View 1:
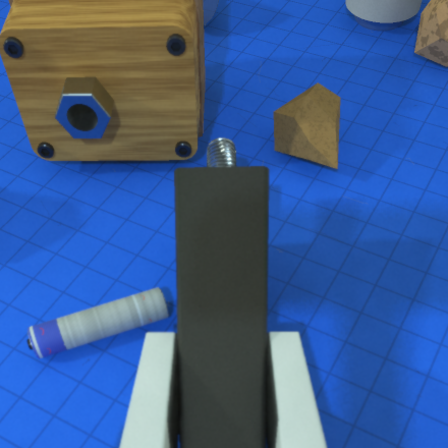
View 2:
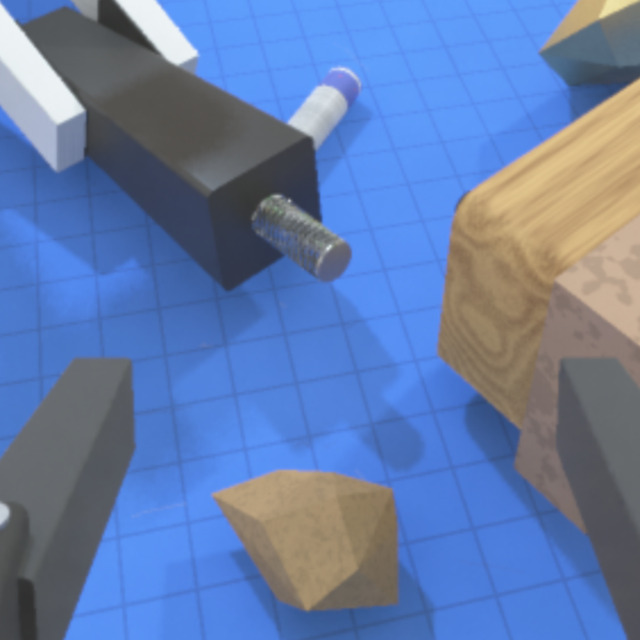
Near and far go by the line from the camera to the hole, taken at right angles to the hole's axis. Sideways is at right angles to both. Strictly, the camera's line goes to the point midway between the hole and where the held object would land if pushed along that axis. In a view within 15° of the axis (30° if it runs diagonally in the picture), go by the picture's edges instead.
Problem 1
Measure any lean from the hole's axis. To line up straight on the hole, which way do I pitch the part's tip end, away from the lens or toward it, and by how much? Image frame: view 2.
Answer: Away from the lens, 5.3°
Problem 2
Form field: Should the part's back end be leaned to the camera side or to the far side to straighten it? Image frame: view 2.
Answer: The back end should be leaned 5.3° to the camera side.
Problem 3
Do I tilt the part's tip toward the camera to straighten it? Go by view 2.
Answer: No.
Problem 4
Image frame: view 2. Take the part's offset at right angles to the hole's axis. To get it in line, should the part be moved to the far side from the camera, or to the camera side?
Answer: To the far side from the camera, 25.1 mm.
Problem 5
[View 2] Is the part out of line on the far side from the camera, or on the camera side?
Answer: On the camera side, 25.1 mm.
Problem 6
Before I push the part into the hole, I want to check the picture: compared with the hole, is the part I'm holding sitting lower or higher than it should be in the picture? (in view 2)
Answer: lower
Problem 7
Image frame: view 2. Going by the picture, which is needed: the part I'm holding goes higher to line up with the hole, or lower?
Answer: higher
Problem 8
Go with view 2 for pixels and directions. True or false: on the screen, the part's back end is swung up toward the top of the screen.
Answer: False
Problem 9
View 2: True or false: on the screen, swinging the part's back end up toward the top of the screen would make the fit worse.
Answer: False
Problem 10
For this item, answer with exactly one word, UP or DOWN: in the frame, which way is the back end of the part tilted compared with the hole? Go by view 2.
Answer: DOWN
